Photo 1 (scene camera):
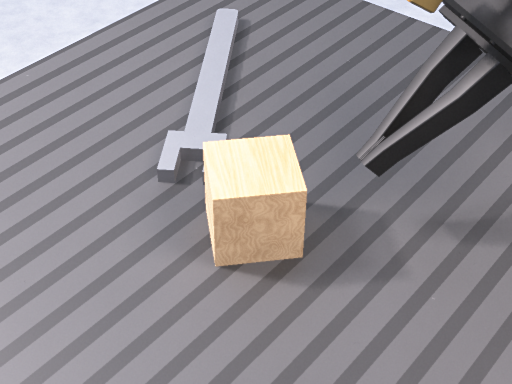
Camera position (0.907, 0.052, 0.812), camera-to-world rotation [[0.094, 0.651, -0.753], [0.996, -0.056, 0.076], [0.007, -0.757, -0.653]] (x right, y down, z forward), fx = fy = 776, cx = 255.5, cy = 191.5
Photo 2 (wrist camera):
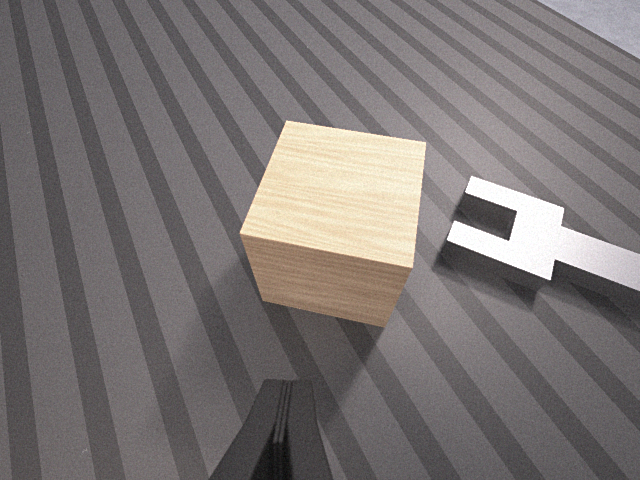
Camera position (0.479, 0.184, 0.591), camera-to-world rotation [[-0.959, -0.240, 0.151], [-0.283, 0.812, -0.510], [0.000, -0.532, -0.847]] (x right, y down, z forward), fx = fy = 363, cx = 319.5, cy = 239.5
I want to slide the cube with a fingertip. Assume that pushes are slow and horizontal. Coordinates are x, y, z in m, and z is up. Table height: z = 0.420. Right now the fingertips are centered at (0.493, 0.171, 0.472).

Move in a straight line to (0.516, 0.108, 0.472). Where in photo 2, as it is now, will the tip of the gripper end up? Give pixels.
(284, 223)

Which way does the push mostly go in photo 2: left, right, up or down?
up

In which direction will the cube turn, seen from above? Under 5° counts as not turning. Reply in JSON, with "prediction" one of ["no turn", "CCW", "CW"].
{"prediction": "CW"}

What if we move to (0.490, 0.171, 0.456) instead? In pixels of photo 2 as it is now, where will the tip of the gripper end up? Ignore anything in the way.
(300, 416)

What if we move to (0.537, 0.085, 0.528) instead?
(233, 45)

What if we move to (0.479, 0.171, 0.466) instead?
(333, 424)
